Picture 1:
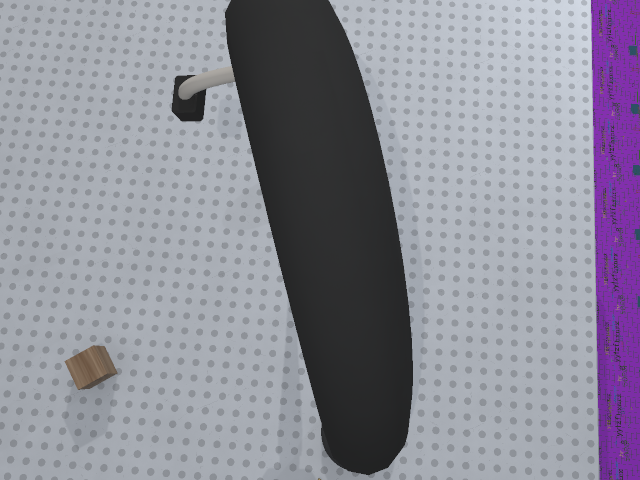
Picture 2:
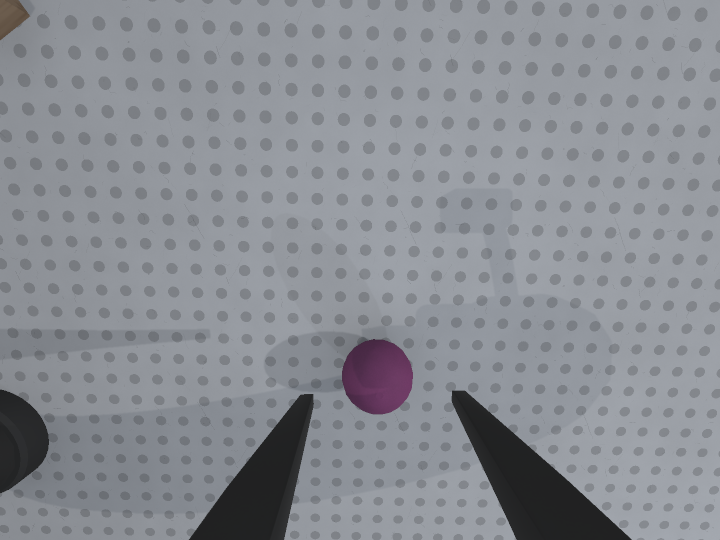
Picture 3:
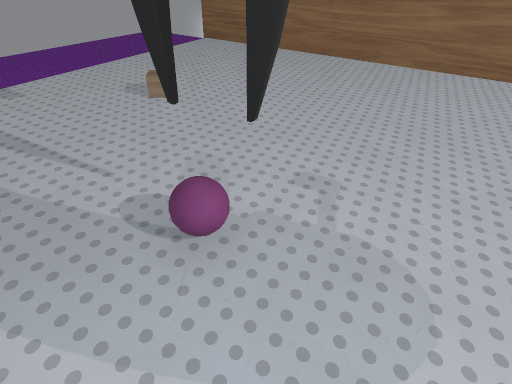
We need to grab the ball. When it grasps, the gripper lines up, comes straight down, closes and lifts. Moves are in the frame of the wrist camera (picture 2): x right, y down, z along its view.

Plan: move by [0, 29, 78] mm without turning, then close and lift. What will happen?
It's held firmly, and lifts cleanly.
